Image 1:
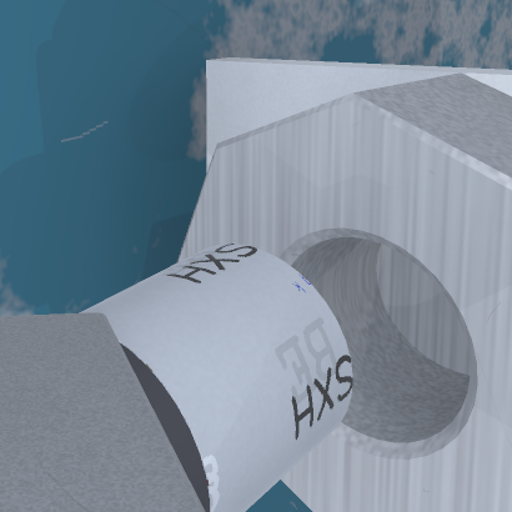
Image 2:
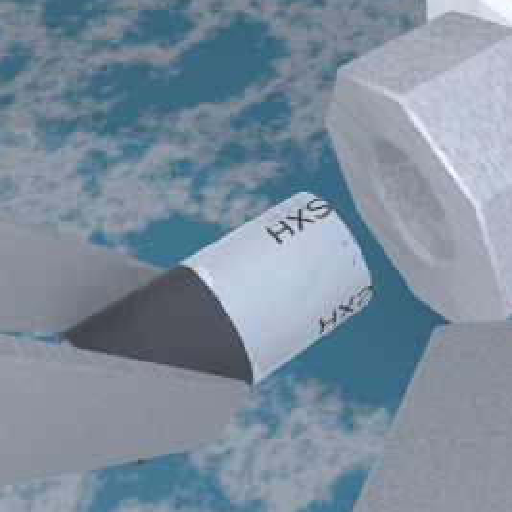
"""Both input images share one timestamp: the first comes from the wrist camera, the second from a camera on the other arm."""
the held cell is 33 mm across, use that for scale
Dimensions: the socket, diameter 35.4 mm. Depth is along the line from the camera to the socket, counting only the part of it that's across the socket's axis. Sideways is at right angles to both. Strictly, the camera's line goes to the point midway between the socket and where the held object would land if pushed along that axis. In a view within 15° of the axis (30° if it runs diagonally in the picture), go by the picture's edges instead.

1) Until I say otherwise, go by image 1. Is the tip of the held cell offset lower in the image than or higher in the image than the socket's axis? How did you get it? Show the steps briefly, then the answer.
Tip at x=254, y=343, socket at x=357, y=342
Gap along the axis ≈ 20.9 mm
Pushed straight in, it lands at x=331, y=307
Its miss has a component of 42.8 px toward the top of the picture
Scale that way ≈ 6.24 px/mm
Offset = 42.8 / 6.24 = 6.9 mm
Answer: higher
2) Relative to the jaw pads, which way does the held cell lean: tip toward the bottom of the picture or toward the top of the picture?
up
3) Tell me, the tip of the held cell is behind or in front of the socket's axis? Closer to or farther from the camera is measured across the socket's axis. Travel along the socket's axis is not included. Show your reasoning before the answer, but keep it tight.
Image 1: tip at x=254, y=343, socket at x=357, y=342
Image 2: tip at x=332, y=248, socket at x=409, y=204
Let g be the gap along the axis, d the offset away from image 1's camera, and s the offset downward in image 1
s ≈ -6.9 mm
In image 1 it looks 13.6 mm out along the axis: 0.62 g + 0.78 d + 0.03 s = 13.6
In image 2 it looks 22.0 mm out along the axis: 0.94 g + 0.1 d - 0.32 s = 22.0
Solving: g = 20.9 mm, d = 1.1 mm
Answer: behind
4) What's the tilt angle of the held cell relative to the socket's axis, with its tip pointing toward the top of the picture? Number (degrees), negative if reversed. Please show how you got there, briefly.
Tip at x=254, y=343
20 mm back along its center line: x=173, y=399
If it were straight, that would be at x=164, y=385
The difference has a component of 16.1 px toward the bottom of the picture
At about 7.5 px/mm, that's 16.1 / 7.5 = 2.1 mm
Its rear end leans asin(2.1 / 20) = 6° that way, so its tip points toward the top of the picture
Answer: +6
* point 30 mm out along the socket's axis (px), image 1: x=243, y=403
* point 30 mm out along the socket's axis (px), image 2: x=308, y=268
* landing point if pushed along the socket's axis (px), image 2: x=400, y=205
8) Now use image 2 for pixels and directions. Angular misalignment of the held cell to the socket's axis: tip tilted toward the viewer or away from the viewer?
away
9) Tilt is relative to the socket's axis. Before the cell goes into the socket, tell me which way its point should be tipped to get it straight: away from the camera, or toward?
Toward
